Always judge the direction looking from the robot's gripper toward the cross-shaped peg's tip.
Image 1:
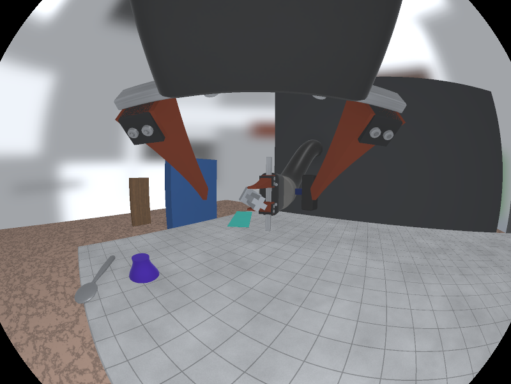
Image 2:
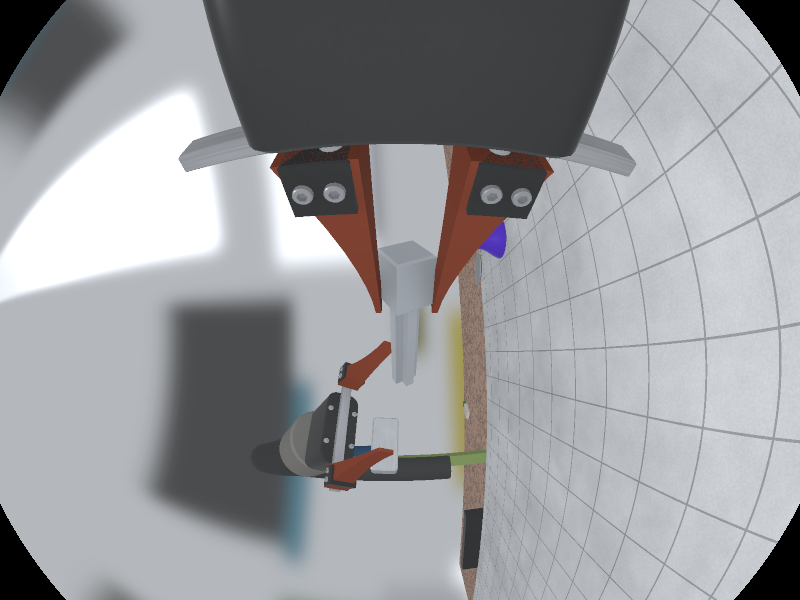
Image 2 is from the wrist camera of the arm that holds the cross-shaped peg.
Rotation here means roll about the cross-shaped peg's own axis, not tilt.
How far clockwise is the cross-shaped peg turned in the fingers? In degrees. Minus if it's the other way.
-29
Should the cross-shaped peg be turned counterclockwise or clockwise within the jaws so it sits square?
clockwise
